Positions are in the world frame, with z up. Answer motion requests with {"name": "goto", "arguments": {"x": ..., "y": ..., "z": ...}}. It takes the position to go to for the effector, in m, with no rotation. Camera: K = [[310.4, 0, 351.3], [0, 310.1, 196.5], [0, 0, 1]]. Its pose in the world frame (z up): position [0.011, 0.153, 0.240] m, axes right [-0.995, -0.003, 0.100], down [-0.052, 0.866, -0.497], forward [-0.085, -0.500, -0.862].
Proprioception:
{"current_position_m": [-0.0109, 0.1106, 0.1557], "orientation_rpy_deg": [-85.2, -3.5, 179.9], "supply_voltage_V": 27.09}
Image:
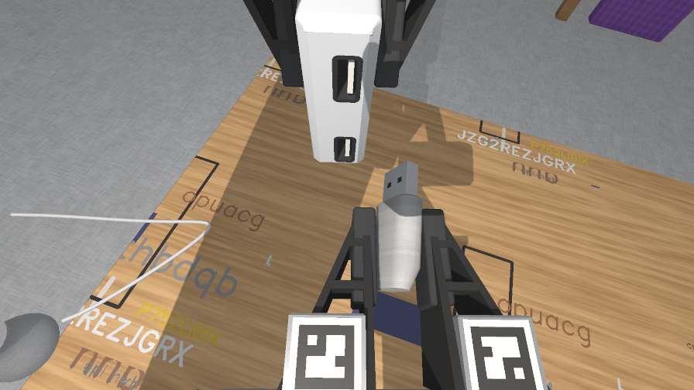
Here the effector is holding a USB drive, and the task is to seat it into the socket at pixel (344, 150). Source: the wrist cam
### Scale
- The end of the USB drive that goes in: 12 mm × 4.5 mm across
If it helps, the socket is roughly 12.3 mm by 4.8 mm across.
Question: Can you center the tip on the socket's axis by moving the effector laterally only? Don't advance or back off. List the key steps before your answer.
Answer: Now at [-0.0109, 0.1106, 0.1557]
Move by [0.0185, 0.0001, 0.0013]
x: -0.0109 + 0.0185 = 0.0076
y: 0.1106 + 0.0001 = 0.1107
z: 0.1557 + 0.0013 = 0.1570
So: {"name": "goto", "arguments": {"x": 0.0076, "y": 0.1107, "z": 0.1570}}
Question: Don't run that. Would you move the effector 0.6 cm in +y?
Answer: {"name": "goto", "arguments": {"x": -0.0109, "y": 0.1166, "z": 0.1557}}
